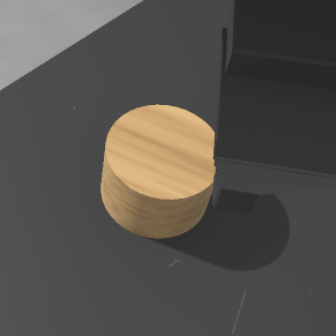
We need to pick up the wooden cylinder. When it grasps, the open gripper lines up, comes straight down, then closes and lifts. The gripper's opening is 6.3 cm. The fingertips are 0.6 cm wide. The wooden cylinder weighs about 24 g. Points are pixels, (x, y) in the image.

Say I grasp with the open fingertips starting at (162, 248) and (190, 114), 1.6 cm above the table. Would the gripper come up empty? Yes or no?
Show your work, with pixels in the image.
Way in: clear.
The fingers overlap it by 1.2 cm from their tips.
Width at the pads: 4.1 cm
Once gripped, the pads press on it about 10° from head-on.
Weight: about 24 g
Center of mass: (158, 171), 0.7 cm horizontally from the middle of where it's gripped
The pads can hold that.
Answer: No
